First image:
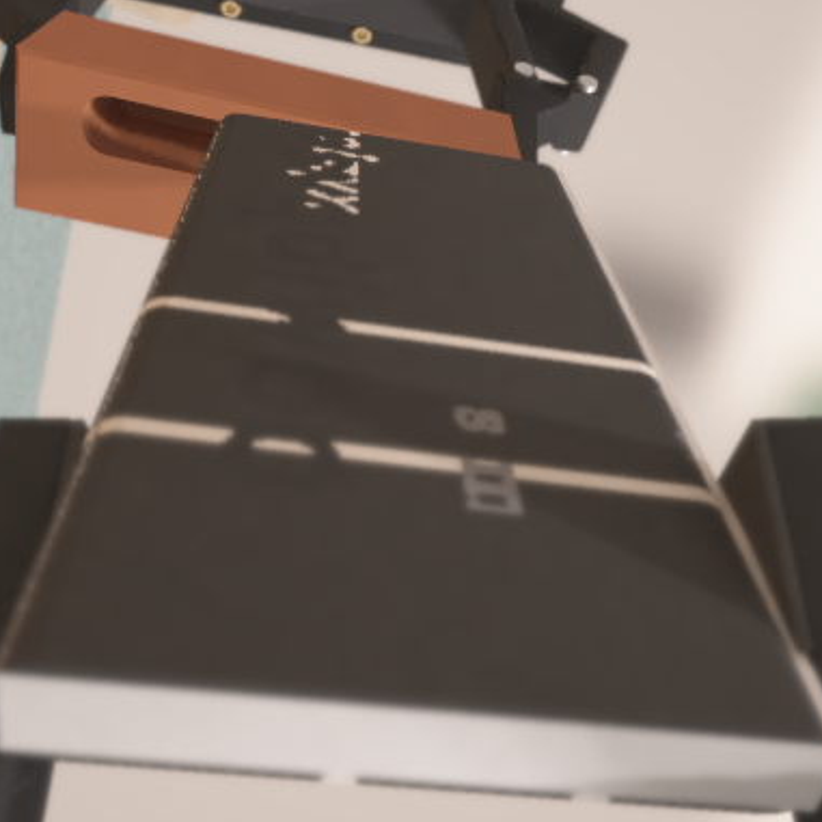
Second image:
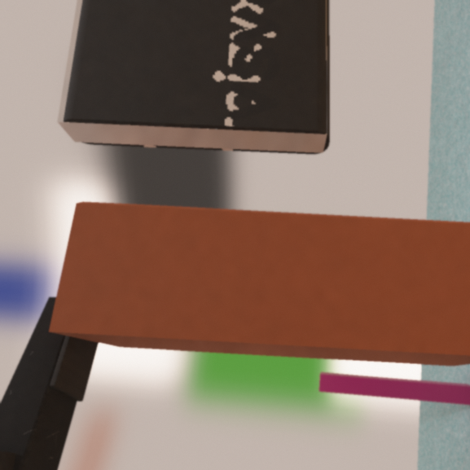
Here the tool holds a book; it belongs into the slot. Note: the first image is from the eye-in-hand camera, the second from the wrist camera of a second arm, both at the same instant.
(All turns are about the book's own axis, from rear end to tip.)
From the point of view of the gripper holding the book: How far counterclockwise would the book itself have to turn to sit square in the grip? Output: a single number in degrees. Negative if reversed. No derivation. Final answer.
10

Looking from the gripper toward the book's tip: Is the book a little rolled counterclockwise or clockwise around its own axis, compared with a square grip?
Clockwise
